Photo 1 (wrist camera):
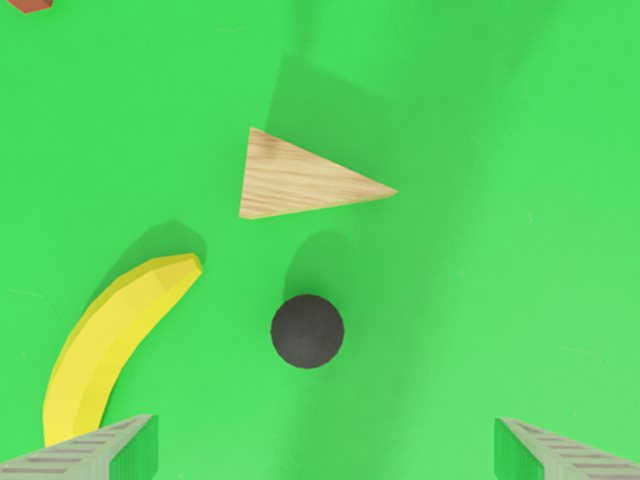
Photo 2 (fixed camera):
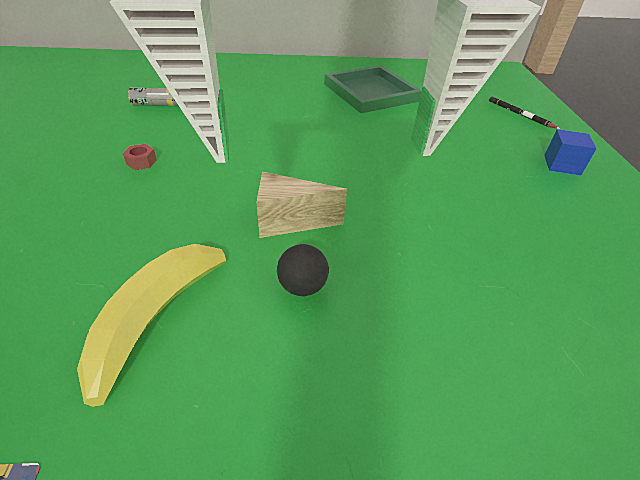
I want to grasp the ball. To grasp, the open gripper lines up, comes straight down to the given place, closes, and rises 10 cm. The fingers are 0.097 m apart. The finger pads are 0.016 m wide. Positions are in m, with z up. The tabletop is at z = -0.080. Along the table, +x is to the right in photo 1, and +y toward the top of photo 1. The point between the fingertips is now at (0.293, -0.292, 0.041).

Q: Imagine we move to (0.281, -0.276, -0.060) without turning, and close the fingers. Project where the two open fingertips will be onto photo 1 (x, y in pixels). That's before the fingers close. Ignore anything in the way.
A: (203, 322) and (398, 324)

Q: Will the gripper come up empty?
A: No.
